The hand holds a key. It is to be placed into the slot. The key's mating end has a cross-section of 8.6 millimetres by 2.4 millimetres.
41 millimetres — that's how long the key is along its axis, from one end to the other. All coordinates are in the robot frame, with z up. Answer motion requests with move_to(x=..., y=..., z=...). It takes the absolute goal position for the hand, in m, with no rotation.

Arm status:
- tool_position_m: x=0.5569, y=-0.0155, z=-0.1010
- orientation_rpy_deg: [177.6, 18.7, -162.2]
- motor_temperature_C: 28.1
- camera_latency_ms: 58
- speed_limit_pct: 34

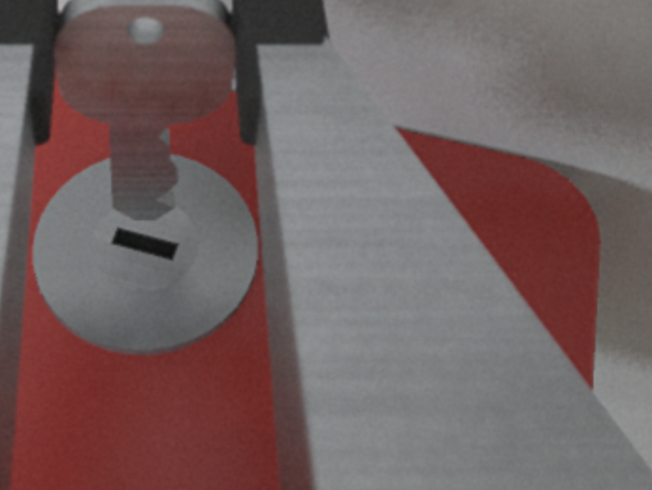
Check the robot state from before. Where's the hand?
x=0.5569, y=-0.0155, z=-0.1010
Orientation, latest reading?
[177.6, 18.7, -162.2]
